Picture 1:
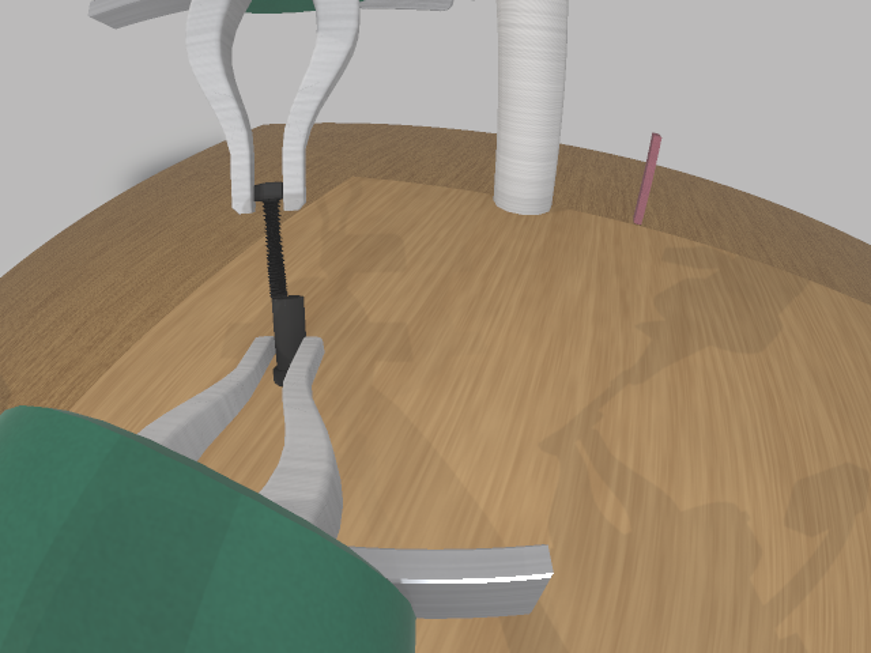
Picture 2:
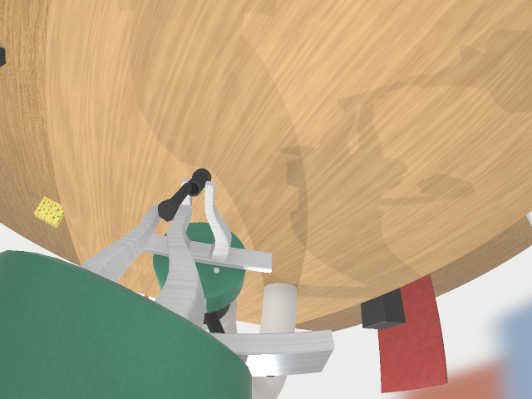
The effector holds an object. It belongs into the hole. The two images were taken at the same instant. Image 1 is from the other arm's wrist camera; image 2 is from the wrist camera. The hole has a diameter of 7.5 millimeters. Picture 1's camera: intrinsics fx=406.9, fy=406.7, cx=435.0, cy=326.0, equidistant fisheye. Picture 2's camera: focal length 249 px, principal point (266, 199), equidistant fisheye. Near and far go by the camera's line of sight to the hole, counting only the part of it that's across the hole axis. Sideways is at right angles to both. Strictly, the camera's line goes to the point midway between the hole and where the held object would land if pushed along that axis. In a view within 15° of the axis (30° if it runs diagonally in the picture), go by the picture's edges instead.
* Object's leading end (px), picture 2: (187, 187)
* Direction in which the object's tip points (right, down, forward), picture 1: [0.03, 0.96, 0.26]
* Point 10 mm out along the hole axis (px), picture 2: (188, 194)
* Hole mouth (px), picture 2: (192, 188)
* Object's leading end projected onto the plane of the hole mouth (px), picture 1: (279, 297)
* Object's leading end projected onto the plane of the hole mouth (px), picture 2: (187, 186)
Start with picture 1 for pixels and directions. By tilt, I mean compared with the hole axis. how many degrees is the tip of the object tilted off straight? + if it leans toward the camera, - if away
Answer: -3°
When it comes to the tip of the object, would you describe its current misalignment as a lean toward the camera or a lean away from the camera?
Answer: Away
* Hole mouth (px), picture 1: (287, 297)
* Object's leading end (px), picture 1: (279, 296)
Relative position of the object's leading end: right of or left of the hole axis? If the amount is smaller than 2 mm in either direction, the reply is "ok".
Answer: Left
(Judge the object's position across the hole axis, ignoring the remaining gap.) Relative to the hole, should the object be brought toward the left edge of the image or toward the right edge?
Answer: It should be brought toward the right edge.
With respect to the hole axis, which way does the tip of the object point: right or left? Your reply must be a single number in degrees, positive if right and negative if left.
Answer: 3
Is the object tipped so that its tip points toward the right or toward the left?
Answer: Its tip points toward the right.
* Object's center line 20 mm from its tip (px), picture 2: (176, 200)
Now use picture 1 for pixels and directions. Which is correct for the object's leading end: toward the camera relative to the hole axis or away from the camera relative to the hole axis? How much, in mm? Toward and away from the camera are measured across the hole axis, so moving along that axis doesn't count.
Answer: 2 mm away
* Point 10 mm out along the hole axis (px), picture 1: (286, 264)
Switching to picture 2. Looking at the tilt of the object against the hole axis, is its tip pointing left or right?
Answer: Right
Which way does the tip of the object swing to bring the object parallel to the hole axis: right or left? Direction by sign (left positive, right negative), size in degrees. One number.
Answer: 3
